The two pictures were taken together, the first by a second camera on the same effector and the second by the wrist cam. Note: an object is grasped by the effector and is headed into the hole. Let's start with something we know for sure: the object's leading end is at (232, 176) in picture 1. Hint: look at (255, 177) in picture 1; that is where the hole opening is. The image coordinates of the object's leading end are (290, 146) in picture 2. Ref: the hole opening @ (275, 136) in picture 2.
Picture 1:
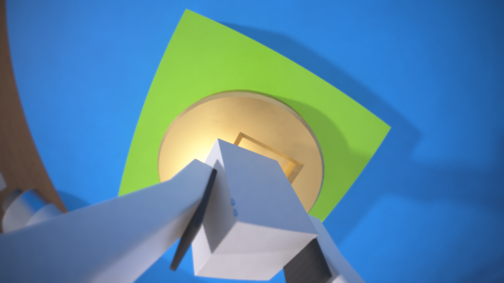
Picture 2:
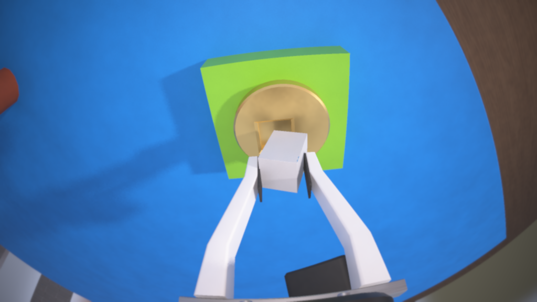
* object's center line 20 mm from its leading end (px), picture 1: (245, 222)
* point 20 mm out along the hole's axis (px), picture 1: (255, 209)
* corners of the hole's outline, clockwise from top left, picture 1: (242, 138), (297, 166), (266, 210), (215, 187)
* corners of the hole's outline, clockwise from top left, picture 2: (257, 124), (291, 120), (293, 148), (261, 151)
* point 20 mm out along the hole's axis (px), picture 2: (277, 154)
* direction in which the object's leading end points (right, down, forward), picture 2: [0.30, -0.56, 0.77]
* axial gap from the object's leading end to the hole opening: 10.2 mm
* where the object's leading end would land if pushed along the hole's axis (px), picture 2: (289, 137)
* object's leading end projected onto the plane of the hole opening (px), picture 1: (235, 163)
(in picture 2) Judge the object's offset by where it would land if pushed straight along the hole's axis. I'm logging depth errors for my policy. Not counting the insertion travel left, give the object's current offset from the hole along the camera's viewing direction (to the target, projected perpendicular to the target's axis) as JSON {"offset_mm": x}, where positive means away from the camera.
{"offset_mm": 2.0}
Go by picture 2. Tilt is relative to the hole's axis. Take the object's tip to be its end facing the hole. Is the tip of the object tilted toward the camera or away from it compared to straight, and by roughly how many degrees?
Away from the camera, 3°
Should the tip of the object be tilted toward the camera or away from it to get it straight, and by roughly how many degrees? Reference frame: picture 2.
Toward the camera, 3°
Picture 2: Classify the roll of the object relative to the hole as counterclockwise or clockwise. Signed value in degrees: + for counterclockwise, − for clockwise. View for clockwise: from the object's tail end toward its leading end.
-2
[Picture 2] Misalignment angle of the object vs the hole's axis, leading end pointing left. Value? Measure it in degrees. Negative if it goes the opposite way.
-18
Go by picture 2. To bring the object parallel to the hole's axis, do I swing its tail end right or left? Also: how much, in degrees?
right, 18 degrees
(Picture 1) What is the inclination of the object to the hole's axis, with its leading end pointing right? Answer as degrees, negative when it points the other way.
-16
